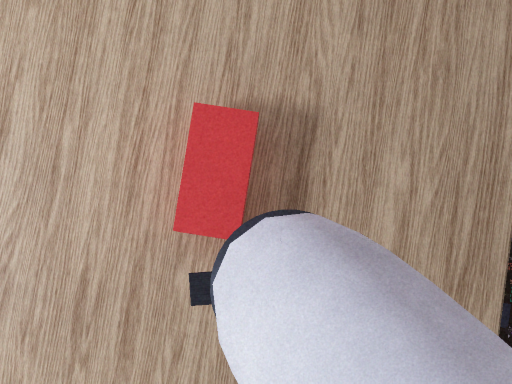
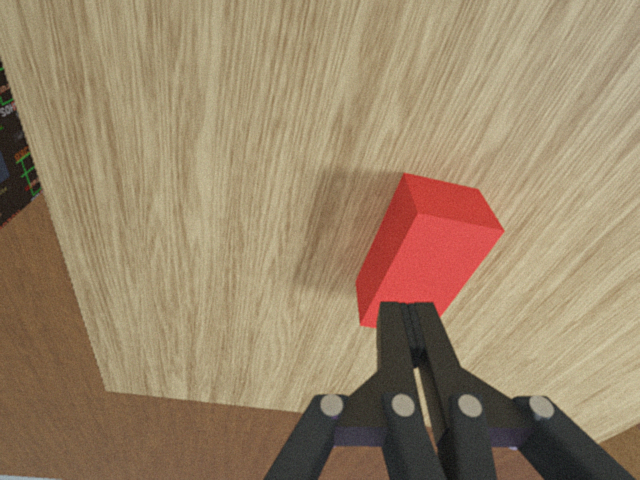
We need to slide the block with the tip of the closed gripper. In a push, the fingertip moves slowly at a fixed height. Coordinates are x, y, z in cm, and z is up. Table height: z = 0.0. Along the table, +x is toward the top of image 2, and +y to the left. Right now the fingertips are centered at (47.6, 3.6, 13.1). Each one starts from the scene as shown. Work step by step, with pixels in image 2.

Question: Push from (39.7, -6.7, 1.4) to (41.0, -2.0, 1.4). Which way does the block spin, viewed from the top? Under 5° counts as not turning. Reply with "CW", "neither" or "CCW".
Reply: Center of mass: (416, 260)
Path: (505, 248) to (440, 233)
Looking along the push, its line passes 2.0 cm right of the center of mass.
Pushing on the right turns it counterclockwise.
Answer: CCW

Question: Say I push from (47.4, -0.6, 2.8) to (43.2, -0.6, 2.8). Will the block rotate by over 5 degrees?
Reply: Center of mass: (416, 260)
Path: (447, 156) to (430, 220)
The line of the push goes through the center of mass.
That leaves almost no lever to turn it.
Answer: No

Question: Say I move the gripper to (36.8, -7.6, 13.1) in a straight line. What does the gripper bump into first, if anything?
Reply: Path of the gripper's tip: (403, 313) to (597, 452)
Height above the table: 13.1 cm to 13.1 cm
Nothing is in the way.
Answer: Nothing

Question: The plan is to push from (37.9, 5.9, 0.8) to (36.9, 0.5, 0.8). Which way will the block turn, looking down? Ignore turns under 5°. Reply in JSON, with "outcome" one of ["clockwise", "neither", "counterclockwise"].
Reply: Center of mass: (416, 260)
Path: (321, 260) to (394, 270)
Looking along the push, its line passes 2.5 cm right of the center of mass.
Pushing on the right turns it counterclockwise.
Answer: {"outcome": "counterclockwise"}

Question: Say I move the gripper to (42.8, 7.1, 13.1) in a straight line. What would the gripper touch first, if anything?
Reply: Path of the gripper's tip: (403, 313) to (292, 392)
Height above the table: 13.1 cm to 13.1 cm
Nothing is in the way.
Answer: Nothing

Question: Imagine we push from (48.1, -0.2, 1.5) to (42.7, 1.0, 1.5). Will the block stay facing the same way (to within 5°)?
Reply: Center of mass: (416, 260)
Path: (437, 132) to (399, 213)
Looking along the push, its line passes 2.3 cm right of the center of mass.
Pushing on the right turns it counterclockwise.
Answer: No
